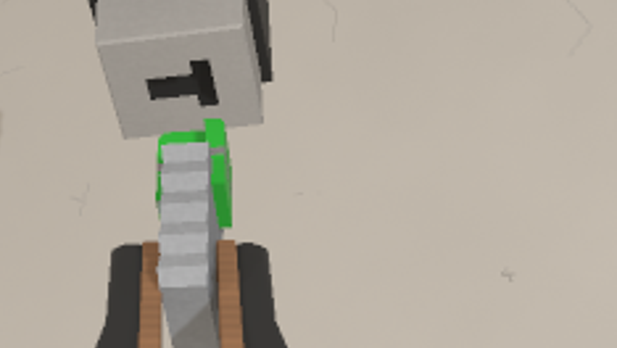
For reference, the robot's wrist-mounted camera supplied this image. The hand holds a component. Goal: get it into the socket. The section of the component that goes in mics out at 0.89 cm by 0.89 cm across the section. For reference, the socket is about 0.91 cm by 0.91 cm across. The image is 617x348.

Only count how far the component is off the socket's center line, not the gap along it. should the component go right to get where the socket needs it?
no
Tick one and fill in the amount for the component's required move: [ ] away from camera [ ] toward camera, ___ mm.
Away from camera, 1.2 mm
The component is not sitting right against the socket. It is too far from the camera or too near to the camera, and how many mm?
Too near to the camera, by 1.2 mm.
